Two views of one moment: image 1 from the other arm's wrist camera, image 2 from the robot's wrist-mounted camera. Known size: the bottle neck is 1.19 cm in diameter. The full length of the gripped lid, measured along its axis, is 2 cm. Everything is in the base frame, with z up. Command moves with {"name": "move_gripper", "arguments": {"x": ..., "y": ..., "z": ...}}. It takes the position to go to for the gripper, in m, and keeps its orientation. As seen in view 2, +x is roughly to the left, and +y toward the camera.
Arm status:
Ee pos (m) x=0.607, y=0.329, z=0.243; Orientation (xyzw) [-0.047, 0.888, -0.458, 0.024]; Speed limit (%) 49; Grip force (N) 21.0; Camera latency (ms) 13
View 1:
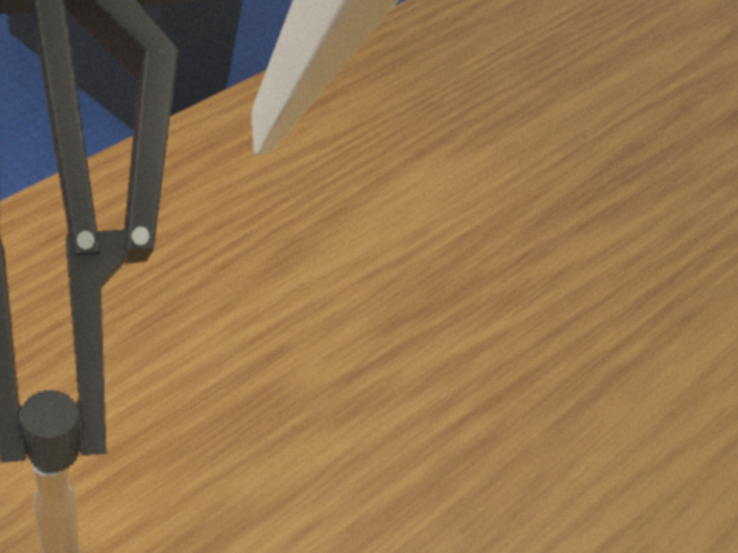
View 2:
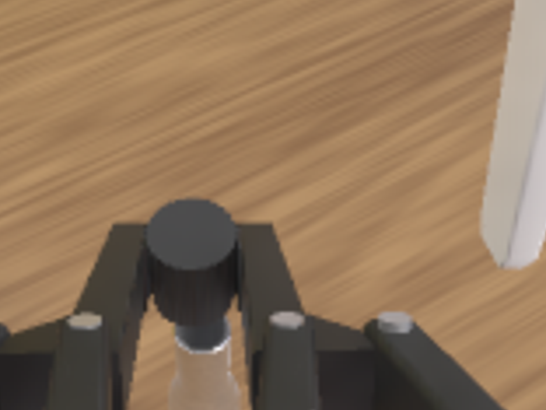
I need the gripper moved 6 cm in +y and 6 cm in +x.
{"name": "move_gripper", "arguments": {"x": 0.667, "y": 0.389, "z": 0.243}}

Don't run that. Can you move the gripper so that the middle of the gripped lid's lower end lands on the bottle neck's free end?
{"name": "move_gripper", "arguments": {"x": 0.605, "y": 0.331, "z": 0.233}}
